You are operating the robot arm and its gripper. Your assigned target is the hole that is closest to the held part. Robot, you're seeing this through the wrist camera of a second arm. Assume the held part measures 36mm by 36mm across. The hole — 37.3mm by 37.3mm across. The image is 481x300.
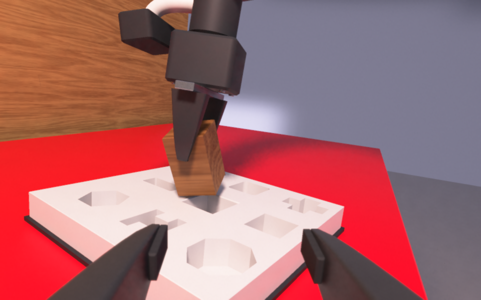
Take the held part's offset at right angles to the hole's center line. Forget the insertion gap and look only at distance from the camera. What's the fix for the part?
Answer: Move it toward the camera.

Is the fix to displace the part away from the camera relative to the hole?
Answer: No

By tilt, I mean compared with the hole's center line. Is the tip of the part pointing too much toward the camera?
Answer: No

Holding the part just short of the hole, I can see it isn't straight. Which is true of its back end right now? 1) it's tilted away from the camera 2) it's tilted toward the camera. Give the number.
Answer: 2

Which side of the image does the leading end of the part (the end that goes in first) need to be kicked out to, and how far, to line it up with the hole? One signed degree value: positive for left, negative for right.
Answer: 15°

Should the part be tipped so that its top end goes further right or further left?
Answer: right

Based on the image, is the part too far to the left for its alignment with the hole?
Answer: Yes

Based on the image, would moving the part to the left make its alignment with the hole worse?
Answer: Yes

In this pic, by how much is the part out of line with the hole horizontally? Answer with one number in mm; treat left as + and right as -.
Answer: +8.2 mm

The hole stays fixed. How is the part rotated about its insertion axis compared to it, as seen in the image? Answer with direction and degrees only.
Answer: counterclockwise 24 degrees
